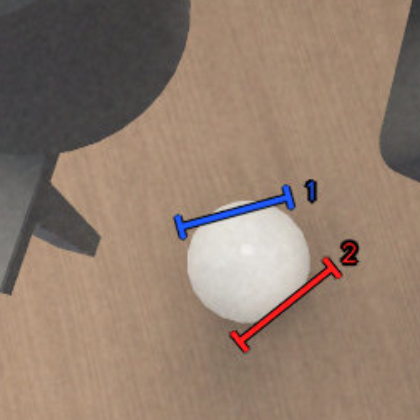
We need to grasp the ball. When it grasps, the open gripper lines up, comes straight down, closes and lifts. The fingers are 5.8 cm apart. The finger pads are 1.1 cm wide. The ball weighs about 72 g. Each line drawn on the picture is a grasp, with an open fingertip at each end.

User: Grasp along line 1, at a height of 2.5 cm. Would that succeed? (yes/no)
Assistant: no
